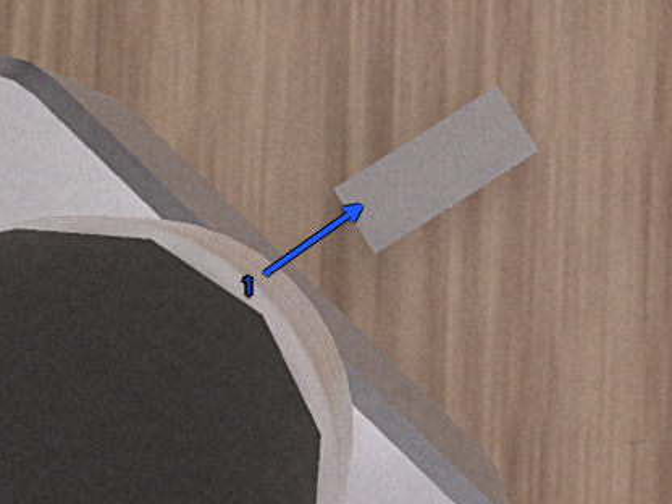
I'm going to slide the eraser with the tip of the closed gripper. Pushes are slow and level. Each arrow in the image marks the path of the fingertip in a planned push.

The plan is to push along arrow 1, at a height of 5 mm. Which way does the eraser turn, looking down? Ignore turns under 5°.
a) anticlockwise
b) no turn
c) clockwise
b
